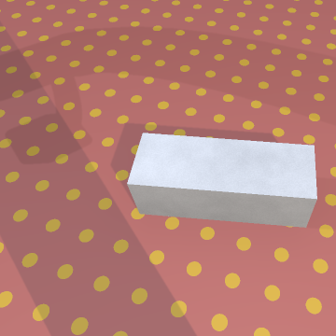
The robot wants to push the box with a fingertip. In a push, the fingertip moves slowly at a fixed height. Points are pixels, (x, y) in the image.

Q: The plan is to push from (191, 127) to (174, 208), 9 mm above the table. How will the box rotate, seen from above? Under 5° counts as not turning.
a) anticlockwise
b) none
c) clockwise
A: a
